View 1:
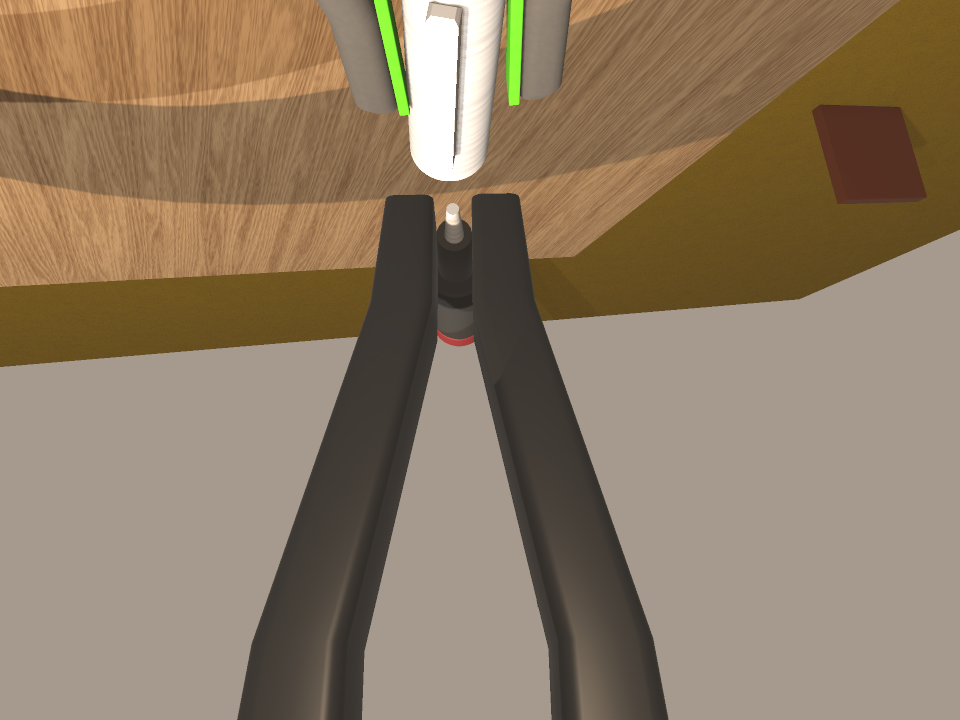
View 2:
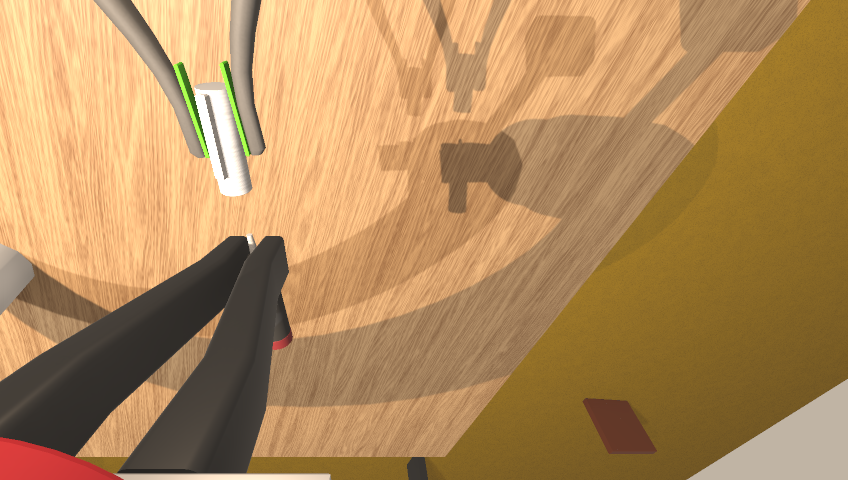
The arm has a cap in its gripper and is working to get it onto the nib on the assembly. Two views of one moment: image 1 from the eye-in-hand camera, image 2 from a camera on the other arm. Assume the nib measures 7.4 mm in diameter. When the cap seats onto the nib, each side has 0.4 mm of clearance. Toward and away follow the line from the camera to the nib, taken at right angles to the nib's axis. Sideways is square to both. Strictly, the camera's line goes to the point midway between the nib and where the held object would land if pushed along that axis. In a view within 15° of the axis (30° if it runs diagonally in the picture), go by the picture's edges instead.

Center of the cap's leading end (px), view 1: (448, 147)
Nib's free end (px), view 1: (452, 209)
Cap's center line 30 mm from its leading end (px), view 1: (453, 9)
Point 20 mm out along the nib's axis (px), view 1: (449, 151)
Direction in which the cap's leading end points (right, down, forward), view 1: [-0.05, 0.27, 0.96]
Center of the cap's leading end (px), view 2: (236, 189)
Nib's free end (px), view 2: (249, 234)
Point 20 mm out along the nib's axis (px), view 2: (237, 192)
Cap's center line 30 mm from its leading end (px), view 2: (219, 112)
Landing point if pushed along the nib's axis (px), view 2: (249, 234)
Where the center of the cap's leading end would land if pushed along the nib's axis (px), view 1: (452, 208)
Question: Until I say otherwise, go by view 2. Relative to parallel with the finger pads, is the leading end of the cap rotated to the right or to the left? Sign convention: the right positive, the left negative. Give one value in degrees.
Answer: -5
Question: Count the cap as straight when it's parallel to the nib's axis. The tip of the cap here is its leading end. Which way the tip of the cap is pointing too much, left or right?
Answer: It points too much to the left.
